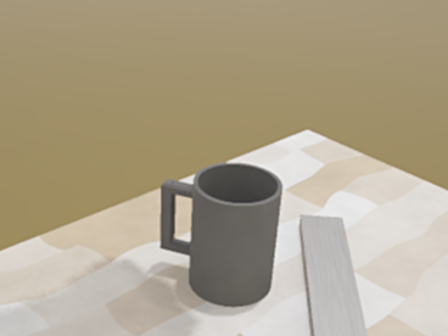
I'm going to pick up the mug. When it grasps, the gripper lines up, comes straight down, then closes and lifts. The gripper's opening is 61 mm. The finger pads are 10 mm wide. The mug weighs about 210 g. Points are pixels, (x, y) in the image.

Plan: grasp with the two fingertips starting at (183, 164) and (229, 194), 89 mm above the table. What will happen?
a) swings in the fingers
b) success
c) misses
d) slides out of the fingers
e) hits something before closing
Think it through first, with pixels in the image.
Way in: clear.
The fingers overlap it by 7 mm from their tips.
Width at the pads: 5 mm
Once gripped, the pads press on it head-on.
Weight: about 210 g
Center of mass: (225, 238), 28 mm horizontally from the middle of where it's gripped
The pads can hold that.
Answer: b
